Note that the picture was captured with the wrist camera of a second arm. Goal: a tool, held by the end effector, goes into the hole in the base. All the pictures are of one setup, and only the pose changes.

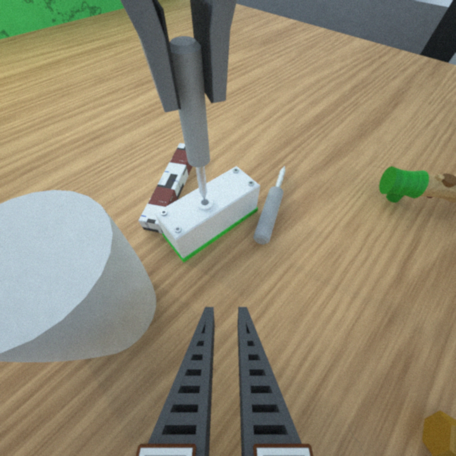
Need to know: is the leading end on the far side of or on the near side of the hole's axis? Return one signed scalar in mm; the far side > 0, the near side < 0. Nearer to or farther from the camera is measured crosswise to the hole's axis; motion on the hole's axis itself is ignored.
1.2
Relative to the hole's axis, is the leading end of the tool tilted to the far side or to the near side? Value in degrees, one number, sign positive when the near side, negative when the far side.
0
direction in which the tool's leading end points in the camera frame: [0.00, 0.54, 0.84]

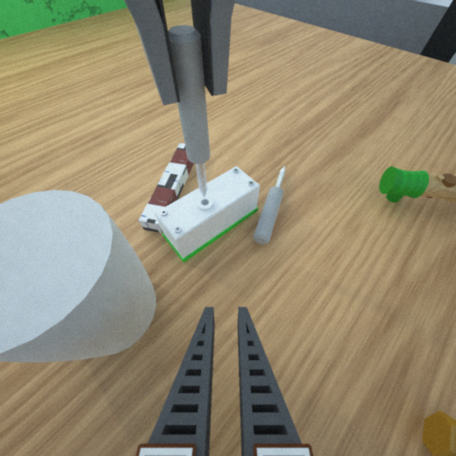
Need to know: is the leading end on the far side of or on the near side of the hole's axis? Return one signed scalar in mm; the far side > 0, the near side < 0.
0.0
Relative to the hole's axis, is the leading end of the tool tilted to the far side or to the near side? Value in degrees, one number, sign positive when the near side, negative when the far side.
0
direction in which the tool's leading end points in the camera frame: [0.00, 0.54, 0.84]
